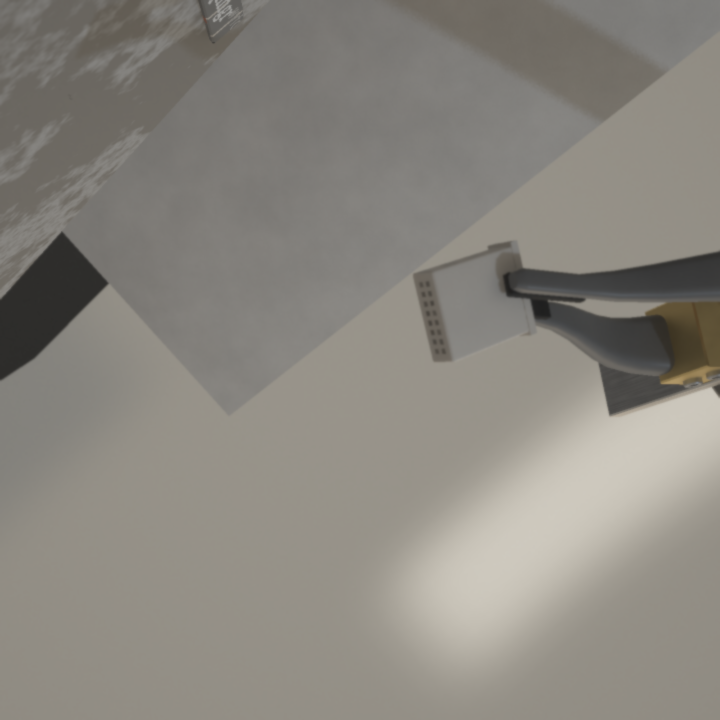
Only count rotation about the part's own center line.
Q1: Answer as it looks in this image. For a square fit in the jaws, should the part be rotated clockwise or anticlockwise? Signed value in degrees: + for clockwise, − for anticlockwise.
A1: -17
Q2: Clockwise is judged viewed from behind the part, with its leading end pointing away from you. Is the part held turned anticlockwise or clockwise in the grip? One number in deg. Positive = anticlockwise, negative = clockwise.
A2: 17
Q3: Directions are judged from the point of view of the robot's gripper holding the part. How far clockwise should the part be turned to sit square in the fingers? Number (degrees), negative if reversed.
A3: 17
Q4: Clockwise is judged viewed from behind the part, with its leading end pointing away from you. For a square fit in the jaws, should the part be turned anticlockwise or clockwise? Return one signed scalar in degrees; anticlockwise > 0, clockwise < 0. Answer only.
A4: -17
